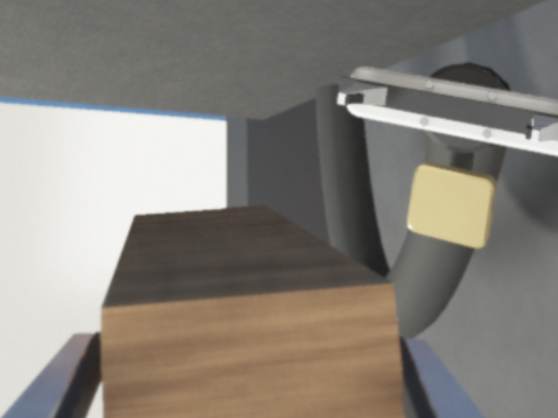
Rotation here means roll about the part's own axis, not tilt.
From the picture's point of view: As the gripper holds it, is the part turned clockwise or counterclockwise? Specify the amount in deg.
counterclockwise, 4°
